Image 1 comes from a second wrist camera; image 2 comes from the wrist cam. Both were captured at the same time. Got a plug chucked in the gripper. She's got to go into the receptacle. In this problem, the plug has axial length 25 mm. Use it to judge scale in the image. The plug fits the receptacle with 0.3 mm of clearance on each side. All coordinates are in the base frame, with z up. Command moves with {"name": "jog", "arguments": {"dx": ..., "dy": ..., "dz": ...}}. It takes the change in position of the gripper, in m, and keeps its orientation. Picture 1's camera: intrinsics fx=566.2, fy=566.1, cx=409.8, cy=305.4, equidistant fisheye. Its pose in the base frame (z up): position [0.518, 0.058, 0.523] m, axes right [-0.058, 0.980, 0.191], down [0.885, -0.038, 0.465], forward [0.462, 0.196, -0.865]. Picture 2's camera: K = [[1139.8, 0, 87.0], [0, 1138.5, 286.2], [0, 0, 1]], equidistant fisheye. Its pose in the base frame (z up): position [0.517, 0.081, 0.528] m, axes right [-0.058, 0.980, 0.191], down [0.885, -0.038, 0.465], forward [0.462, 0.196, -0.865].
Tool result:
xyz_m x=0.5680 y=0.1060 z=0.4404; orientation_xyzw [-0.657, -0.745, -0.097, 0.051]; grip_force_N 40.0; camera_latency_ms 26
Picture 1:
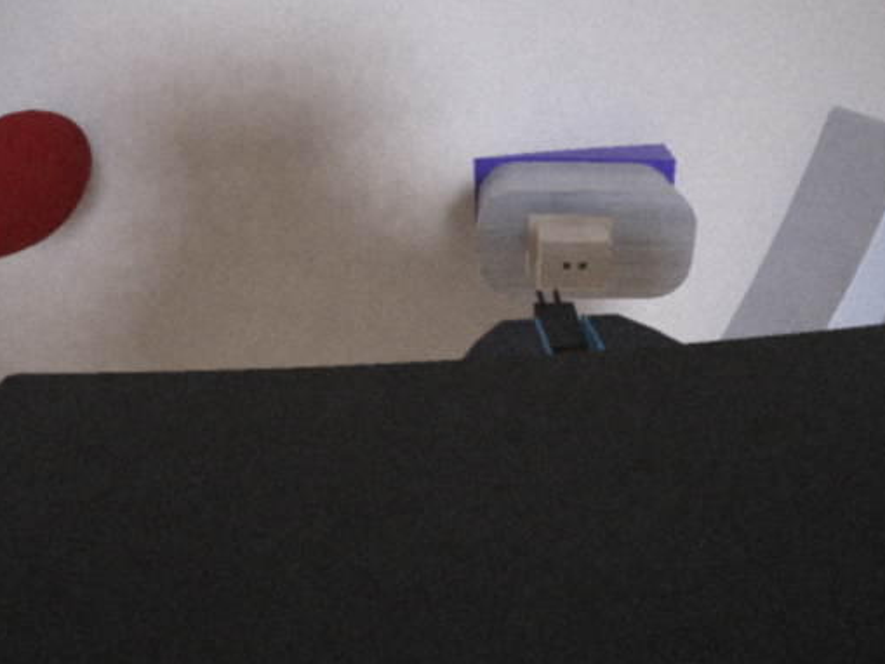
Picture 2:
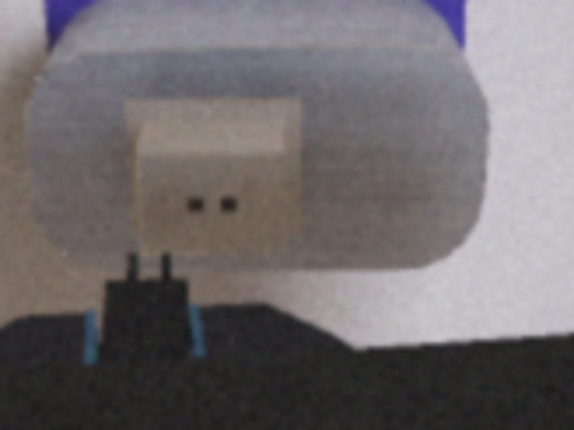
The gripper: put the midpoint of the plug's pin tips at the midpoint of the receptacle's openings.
{"name": "jog", "arguments": {"dx": -0.0050, "dy": 0.0067, "dz": -0.0018}}

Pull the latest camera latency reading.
26 ms
